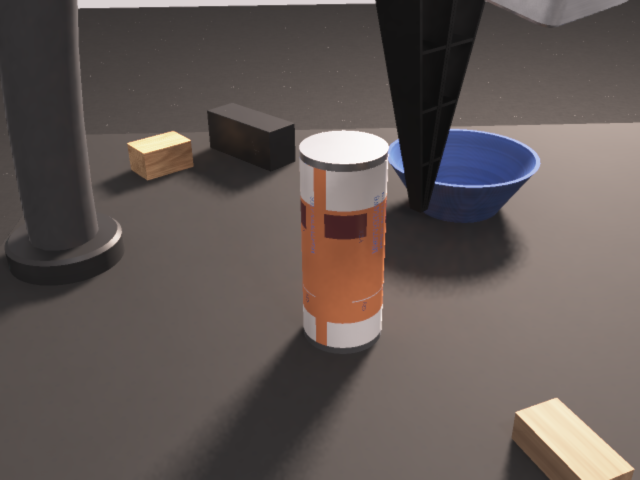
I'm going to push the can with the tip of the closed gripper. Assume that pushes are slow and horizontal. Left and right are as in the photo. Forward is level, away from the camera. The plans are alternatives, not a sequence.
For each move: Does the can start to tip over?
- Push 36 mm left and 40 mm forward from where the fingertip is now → Yes.
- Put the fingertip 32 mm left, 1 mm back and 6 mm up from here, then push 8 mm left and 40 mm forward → Yes.
